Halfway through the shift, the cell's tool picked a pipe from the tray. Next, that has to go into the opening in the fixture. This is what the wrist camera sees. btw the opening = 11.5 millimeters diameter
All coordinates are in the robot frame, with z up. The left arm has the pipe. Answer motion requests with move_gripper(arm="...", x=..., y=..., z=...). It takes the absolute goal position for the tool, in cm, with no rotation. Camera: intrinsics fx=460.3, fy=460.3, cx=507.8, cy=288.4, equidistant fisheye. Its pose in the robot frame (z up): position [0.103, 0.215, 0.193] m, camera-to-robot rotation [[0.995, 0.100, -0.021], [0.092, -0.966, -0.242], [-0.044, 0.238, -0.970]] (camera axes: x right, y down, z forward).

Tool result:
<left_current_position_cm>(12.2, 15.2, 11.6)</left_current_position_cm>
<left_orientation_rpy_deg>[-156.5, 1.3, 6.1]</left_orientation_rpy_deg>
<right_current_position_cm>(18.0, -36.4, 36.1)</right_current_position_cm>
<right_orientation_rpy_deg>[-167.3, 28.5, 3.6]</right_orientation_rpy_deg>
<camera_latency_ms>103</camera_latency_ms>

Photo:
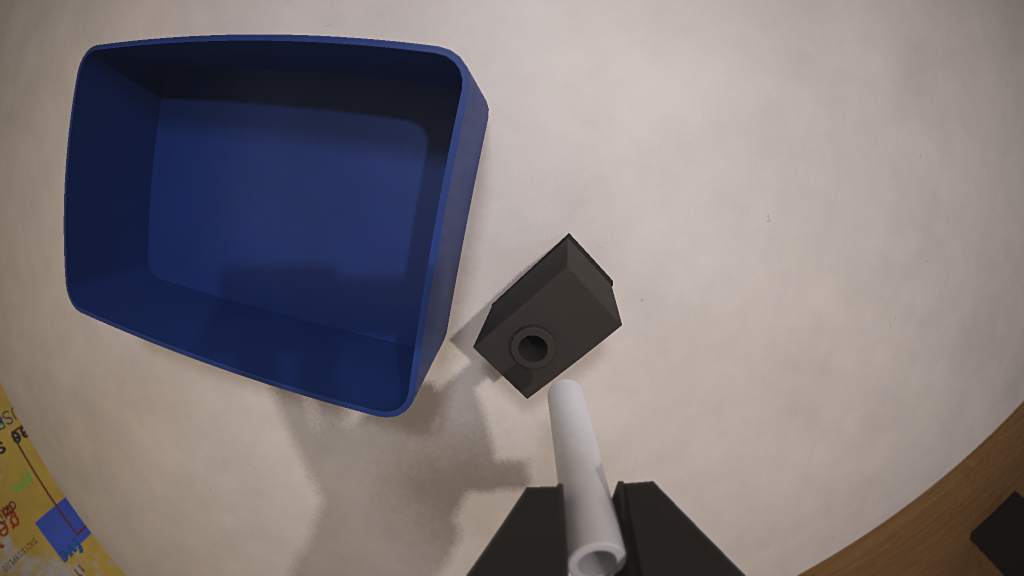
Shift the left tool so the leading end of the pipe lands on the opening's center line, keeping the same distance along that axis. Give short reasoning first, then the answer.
Now at (12.2, 15.2, 11.6)
Move by (-1.2, -0.3, -0.1)
x: 12.2 - 1.2 = 11.0
y: 15.2 - 0.3 = 14.9
z: 11.6 - 0.1 = 11.5
Final answer: move_gripper(arm="left", x=11.0, y=14.9, z=11.5)
